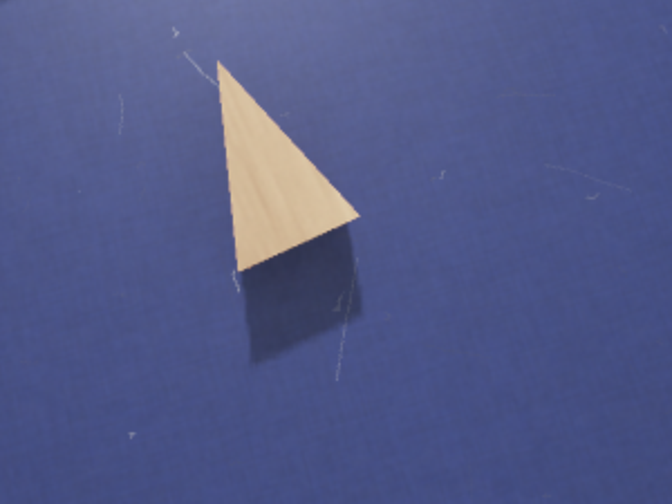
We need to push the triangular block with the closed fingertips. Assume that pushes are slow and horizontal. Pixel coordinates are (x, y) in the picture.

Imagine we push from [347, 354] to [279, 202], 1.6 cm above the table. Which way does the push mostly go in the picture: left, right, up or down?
up

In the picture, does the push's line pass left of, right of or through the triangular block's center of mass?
Through it

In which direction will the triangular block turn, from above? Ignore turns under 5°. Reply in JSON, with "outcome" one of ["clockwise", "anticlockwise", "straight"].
{"outcome": "straight"}
